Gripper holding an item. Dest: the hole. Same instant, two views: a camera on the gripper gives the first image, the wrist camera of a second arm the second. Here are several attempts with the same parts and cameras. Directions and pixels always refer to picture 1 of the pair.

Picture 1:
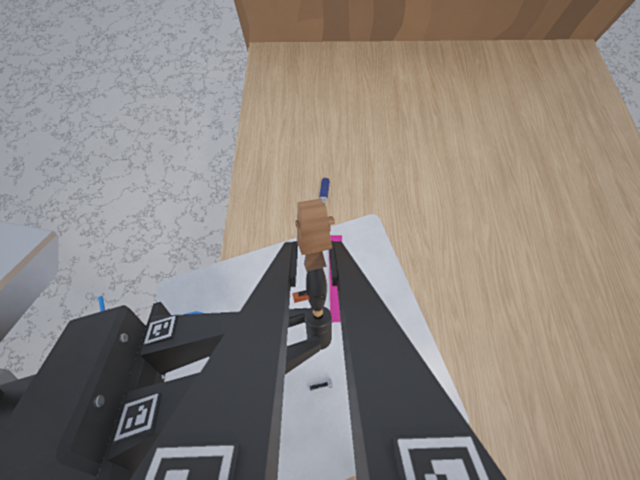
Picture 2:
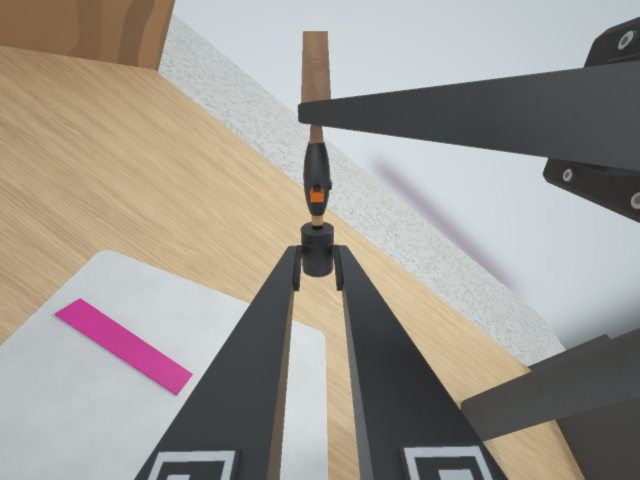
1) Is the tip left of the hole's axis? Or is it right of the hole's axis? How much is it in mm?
0.0 mm
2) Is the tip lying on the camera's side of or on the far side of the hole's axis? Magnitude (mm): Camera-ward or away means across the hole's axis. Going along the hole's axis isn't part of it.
0.0 mm
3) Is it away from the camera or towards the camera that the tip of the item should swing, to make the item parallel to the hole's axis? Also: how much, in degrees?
0°
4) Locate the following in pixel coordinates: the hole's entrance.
(318, 315)

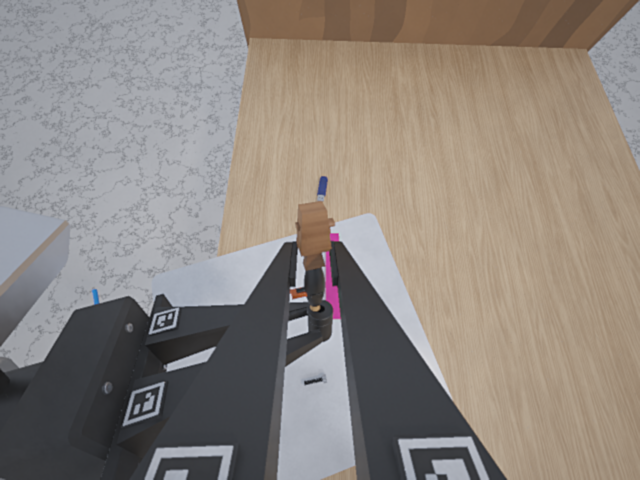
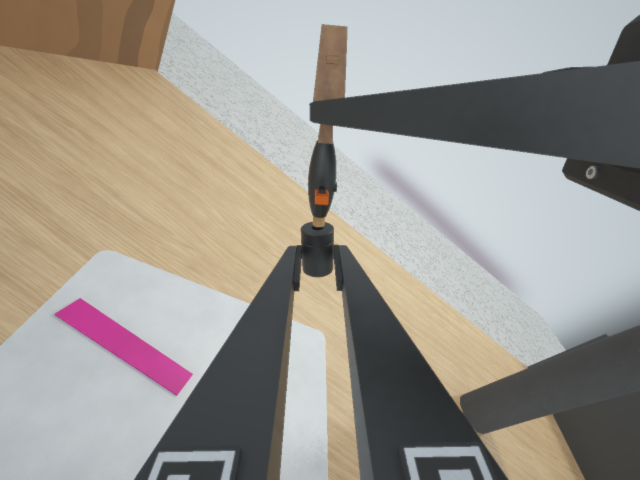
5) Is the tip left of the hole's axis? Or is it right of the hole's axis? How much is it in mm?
3.1 mm left
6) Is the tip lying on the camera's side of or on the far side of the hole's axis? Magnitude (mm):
1.4 mm to the camera's side
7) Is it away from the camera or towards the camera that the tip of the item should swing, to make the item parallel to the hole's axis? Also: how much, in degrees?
5° towards
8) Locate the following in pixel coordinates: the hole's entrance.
(320, 308)
